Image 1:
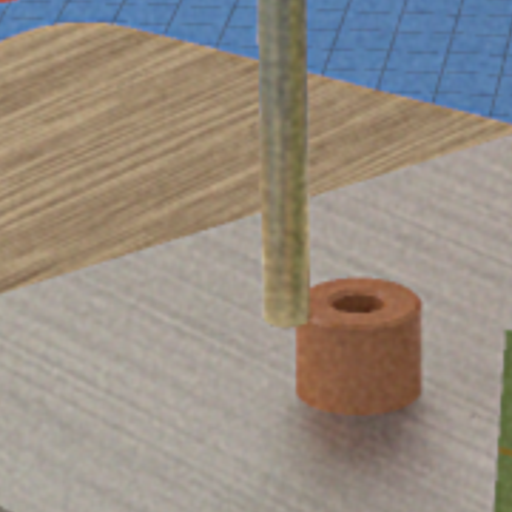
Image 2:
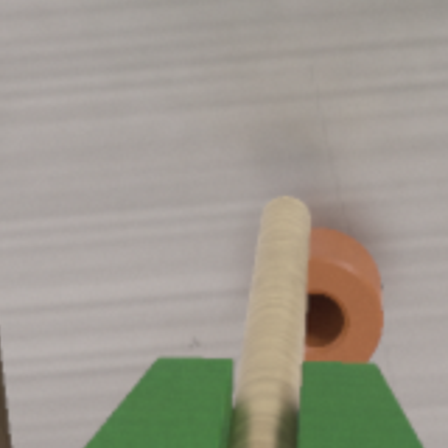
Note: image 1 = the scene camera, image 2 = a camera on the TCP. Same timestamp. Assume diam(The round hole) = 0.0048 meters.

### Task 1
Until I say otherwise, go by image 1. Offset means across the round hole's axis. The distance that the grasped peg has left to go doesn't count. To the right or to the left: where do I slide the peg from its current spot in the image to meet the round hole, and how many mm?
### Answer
To the right, 6.3 mm
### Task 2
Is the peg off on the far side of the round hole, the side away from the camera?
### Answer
No
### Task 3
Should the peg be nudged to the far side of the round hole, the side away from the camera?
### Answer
Yes
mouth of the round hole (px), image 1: (358, 300)
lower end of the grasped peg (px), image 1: (287, 319)
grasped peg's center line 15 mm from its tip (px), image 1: (284, 160)
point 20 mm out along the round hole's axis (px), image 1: (356, 90)
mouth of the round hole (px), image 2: (316, 322)
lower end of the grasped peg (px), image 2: (285, 219)
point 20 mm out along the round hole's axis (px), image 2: (312, 410)
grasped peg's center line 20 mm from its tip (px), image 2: (278, 296)
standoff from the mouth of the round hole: 0.0014 m
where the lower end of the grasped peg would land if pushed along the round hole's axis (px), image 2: (286, 215)
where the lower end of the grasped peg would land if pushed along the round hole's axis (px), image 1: (287, 334)
